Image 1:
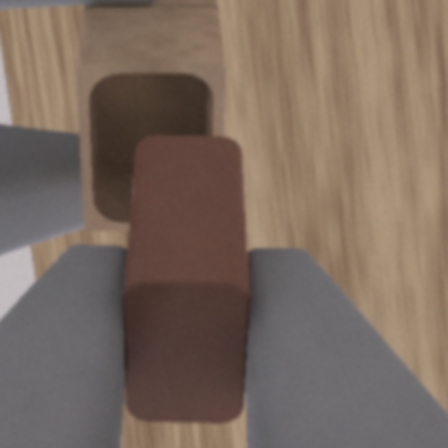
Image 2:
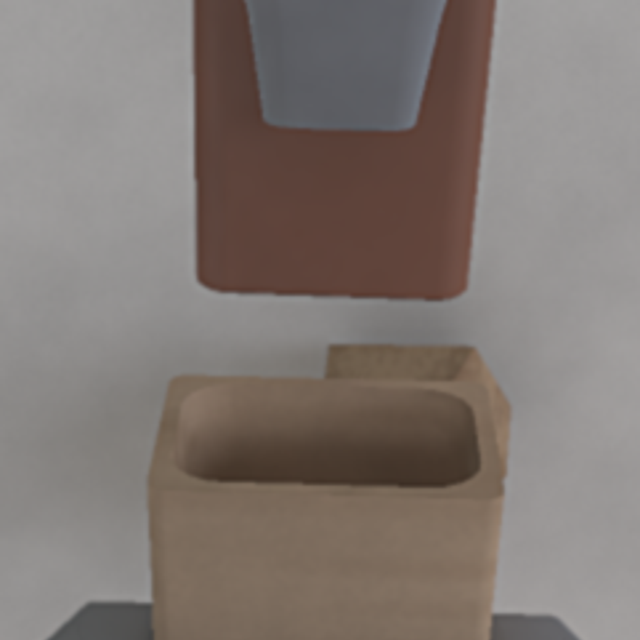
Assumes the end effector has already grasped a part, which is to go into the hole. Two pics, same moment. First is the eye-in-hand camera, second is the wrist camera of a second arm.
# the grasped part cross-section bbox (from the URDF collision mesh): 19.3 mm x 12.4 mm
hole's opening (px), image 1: (151, 151)
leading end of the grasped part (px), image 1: (188, 203)
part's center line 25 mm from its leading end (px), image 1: (185, 344)
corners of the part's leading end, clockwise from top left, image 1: (135, 133), (243, 135), (236, 267), (137, 265)
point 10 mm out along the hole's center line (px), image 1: (151, 195)
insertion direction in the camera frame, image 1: [0.01, -0.58, 0.81]
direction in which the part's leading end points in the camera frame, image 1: [0.05, -0.59, 0.80]
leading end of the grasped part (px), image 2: (332, 262)
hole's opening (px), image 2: (326, 432)
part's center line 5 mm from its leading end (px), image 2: (334, 196)
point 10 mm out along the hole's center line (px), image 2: (330, 308)
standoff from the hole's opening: 1.17 cm
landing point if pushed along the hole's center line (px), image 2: (327, 406)
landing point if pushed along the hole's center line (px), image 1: (185, 151)

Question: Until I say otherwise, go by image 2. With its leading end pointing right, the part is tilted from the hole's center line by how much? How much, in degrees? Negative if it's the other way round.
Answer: -1

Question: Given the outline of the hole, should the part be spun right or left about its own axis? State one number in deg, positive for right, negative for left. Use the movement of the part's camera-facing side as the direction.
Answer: 0

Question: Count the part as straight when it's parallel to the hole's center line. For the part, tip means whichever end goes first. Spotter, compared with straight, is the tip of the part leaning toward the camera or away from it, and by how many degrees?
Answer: Away from the camera, 2°

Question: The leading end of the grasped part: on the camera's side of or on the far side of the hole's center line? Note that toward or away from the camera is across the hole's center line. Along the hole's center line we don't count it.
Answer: far side

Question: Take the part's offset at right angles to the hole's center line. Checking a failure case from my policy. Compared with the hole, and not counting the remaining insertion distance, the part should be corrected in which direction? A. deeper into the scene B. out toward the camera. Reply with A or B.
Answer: B

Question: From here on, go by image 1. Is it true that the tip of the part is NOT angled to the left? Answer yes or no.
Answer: yes

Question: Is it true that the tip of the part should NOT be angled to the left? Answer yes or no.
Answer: no
